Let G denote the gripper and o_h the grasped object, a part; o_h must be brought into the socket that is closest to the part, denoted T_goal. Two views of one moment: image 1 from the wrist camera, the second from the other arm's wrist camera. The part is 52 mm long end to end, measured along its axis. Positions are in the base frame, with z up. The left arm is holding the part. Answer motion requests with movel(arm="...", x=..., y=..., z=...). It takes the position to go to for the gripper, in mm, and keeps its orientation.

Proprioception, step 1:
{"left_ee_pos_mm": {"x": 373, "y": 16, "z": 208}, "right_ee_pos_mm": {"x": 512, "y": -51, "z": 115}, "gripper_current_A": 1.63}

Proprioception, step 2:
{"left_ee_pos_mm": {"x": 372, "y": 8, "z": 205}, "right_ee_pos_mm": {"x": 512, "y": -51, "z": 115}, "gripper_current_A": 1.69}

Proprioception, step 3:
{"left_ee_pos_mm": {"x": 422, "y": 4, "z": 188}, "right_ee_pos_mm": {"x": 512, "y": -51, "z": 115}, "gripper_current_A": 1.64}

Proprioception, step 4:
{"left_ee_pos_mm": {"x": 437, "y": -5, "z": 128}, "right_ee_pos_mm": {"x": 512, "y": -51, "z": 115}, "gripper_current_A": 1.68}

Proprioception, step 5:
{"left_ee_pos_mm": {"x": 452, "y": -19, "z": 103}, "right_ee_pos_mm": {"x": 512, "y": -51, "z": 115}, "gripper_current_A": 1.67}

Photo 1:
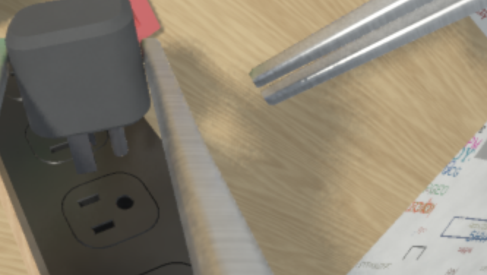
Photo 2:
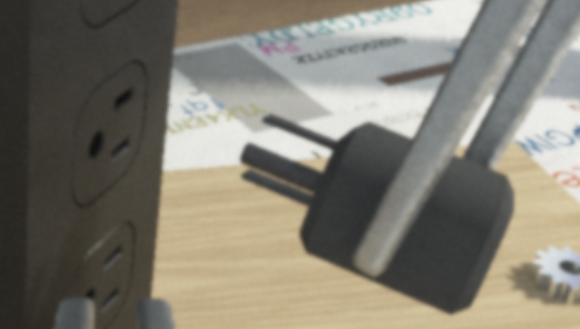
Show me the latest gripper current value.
1.67 A

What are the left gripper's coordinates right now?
{"x": 452, "y": -19, "z": 103}
